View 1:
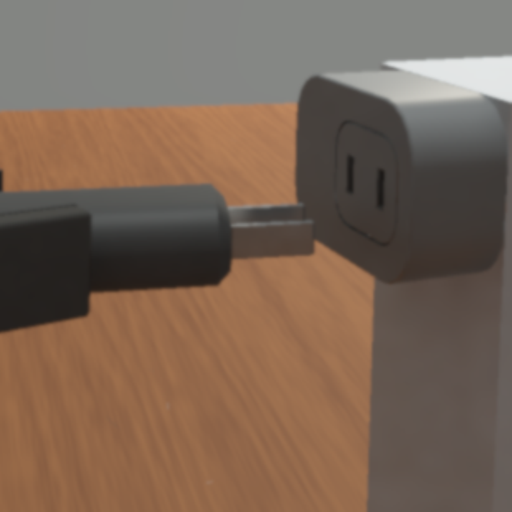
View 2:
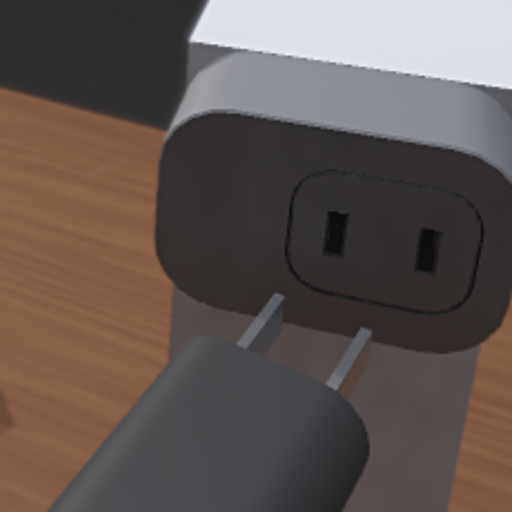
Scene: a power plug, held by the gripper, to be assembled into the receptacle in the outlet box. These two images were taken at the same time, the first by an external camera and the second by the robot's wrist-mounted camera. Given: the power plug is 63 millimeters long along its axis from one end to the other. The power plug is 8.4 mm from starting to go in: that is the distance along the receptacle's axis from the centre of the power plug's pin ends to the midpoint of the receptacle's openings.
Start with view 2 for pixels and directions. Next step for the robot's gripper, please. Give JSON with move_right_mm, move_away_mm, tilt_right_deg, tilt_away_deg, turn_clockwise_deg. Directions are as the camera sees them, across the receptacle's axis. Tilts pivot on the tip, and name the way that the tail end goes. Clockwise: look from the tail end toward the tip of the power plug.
{"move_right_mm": 6.5, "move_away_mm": -10.0, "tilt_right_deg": 16, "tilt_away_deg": -1, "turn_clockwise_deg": 0}
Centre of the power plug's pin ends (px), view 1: x=309, y=228
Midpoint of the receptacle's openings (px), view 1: x=364, y=181
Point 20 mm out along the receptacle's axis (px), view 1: x=267, y=190
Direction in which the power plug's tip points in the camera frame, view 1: [0.98, -0.02, 0.20]
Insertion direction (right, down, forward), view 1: [0.89, -0.03, 0.46]
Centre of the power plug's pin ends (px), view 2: x=321, y=327
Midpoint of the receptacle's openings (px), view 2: x=381, y=243
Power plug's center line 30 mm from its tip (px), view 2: x=225, y=470
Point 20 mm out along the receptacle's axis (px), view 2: x=372, y=333
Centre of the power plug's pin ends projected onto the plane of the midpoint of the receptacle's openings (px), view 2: x=327, y=291
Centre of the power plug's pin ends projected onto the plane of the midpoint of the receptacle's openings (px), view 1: x=348, y=224
